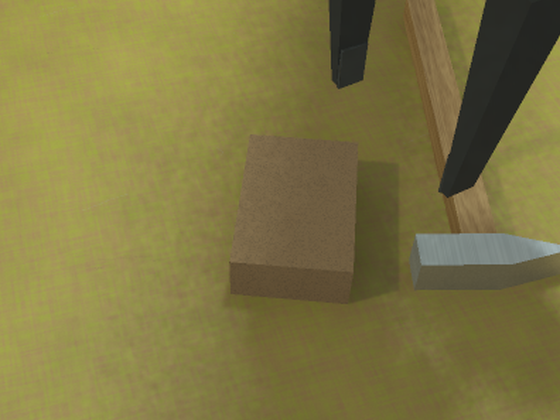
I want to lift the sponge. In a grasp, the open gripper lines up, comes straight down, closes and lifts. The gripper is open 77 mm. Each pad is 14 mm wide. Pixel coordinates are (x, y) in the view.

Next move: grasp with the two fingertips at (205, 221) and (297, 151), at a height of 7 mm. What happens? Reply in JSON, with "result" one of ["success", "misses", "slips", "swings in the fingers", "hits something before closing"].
{"result": "slips"}
